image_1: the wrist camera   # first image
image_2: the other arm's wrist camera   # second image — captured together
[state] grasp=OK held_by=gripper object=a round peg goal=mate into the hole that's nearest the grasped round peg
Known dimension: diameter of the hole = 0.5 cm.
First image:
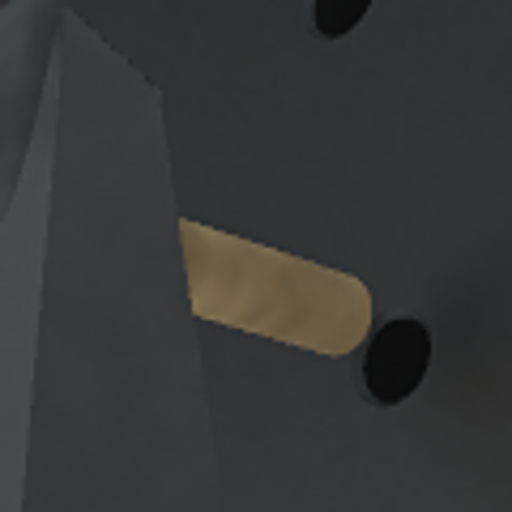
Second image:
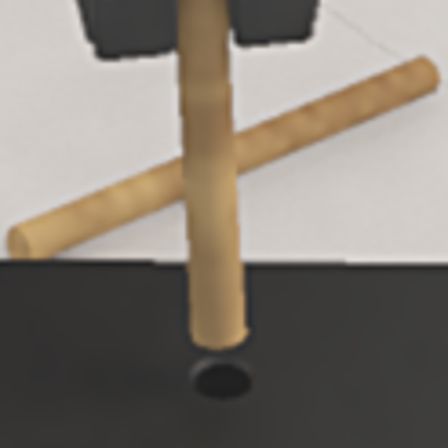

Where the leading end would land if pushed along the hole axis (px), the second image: [217, 382]
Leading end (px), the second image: [219, 341]
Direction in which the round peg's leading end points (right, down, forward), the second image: [0.01, 0.94, 0.34]
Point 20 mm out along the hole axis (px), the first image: [156, 239]
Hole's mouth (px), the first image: [391, 356]
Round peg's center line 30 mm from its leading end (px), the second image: [201, 22]
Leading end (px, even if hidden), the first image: [344, 316]
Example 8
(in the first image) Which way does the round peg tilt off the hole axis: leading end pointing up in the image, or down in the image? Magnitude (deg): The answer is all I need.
Up, 5°
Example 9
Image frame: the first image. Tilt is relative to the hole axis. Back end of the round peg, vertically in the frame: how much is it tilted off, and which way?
5°, down
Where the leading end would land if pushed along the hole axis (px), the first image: [395, 342]
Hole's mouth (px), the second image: [222, 377]
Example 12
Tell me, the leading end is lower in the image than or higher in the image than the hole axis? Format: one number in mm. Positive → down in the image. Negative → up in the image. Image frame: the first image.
-0.8
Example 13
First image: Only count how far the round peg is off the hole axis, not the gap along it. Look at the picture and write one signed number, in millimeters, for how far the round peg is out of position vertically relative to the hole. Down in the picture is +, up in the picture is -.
-0.8 mm
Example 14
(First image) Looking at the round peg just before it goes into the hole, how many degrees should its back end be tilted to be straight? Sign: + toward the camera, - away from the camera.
-11°
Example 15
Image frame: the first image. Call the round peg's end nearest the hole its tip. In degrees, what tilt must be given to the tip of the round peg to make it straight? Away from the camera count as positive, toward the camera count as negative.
-11°
